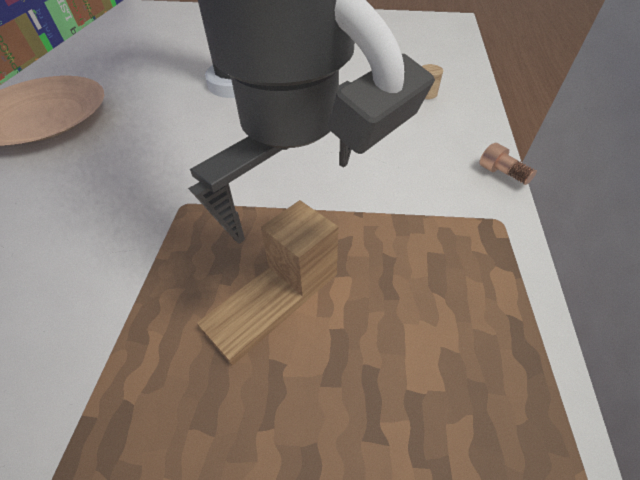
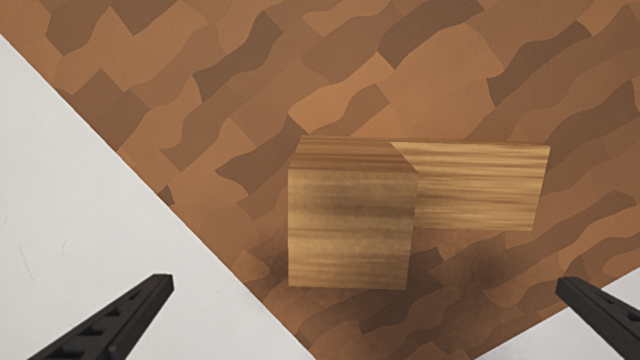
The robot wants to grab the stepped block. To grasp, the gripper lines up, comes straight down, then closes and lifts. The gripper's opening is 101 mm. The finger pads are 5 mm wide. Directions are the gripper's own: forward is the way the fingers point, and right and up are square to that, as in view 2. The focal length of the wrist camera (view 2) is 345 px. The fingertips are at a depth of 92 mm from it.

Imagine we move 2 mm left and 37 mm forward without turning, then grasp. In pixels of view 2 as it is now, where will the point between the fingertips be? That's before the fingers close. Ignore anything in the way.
[346, 223]

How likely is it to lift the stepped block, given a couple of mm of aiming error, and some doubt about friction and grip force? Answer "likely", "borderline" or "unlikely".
likely

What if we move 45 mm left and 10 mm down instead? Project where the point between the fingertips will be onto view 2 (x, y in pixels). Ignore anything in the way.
[199, 314]

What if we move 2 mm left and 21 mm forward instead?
[349, 244]

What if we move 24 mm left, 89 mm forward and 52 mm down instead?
[300, 272]
